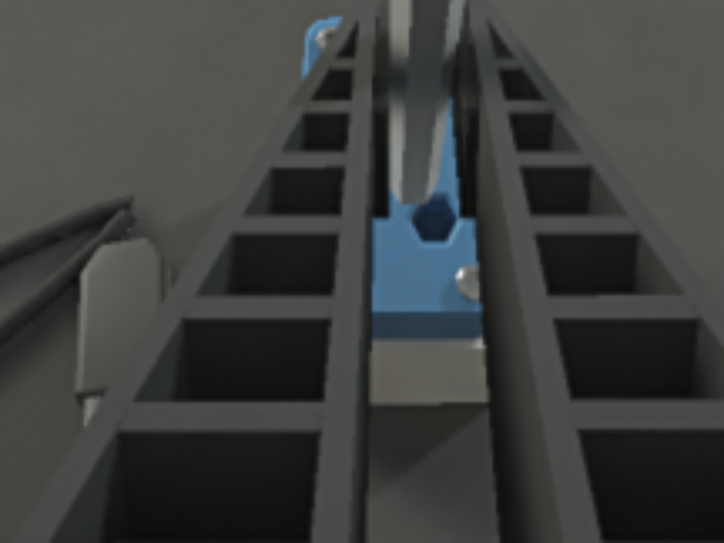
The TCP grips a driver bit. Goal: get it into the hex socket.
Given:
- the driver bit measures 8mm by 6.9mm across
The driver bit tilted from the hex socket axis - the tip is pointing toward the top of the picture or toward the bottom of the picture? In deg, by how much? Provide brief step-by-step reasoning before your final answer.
Tip at (412, 182)
50 mm back along its center line: (423, 53)
If it were straight, that would be at (418, 62)
The difference has a component of 9.2 px toward the top of the picture
At about 7.92 px/mm, that's 9.2 / 7.92 = 1.2 mm
Its back end leans asin(1.2 / 50) = 1° that way, so its tip points toward the bottom of the picture
So: 1 degree down
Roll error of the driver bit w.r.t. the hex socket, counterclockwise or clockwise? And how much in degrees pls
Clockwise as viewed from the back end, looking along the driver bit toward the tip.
0 degrees
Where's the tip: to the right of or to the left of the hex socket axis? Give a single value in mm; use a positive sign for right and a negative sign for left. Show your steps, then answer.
Tip at (412, 182), hex socket at (434, 218)
Gap along the axis ≈ 27.9 mm
Pushed straight in, it lands at (410, 227)
Its miss has a component of 24.0 px left
Scale that way ≈ 5.5 px/mm
Offset = 24.0 / 5.5 = 4.4 mm
So: -4.4
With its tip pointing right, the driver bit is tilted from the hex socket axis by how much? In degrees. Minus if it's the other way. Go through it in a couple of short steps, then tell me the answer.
Tip at (412, 182)
50 mm back along its center line: (423, 53)
If it were straight, that would be at (418, 62)
The difference has a component of 4.9 px right
At about 8.32 px/mm, that's 4.9 / 8.32 = 0.6 mm
Its back end leans asin(0.6 / 50) = 1° that way, so its tip points left
So: -1
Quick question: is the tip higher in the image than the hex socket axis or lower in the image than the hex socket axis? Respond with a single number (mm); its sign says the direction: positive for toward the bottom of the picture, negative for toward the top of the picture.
1.5
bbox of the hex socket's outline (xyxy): [411, 197, 457, 241]
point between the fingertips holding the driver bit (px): (421, 47)
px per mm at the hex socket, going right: 5.5
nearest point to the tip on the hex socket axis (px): (439, 173)
